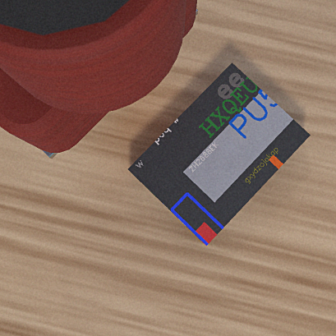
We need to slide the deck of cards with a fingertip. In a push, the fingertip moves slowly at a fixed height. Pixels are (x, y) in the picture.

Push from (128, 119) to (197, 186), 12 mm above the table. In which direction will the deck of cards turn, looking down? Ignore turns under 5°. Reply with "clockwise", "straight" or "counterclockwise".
counterclockwise
